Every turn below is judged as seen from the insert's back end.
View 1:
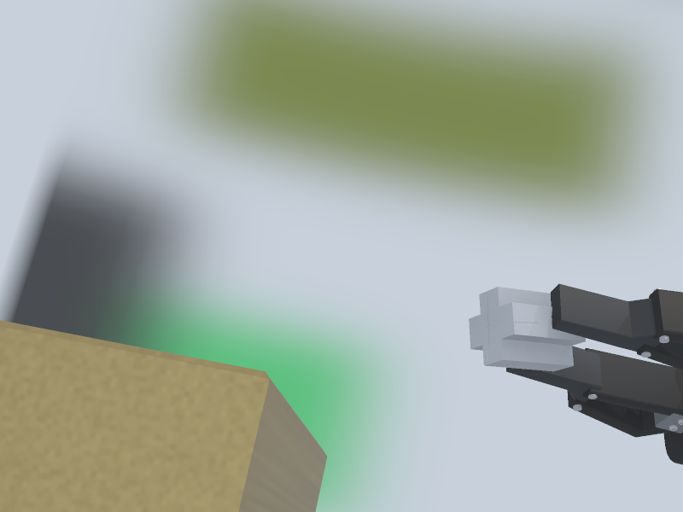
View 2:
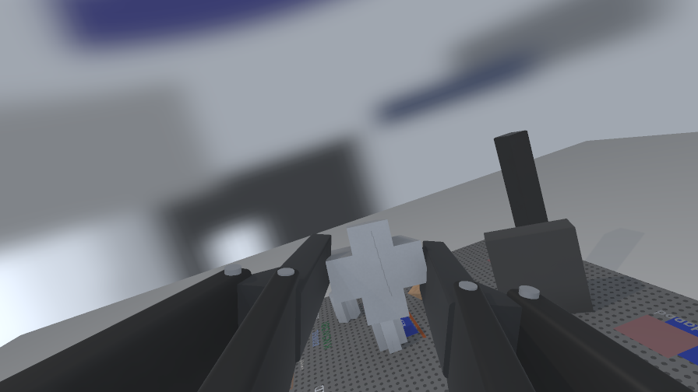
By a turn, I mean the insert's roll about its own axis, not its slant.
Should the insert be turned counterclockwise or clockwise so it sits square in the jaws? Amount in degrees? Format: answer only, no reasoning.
clockwise, 16°
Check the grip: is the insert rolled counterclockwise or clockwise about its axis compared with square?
counterclockwise
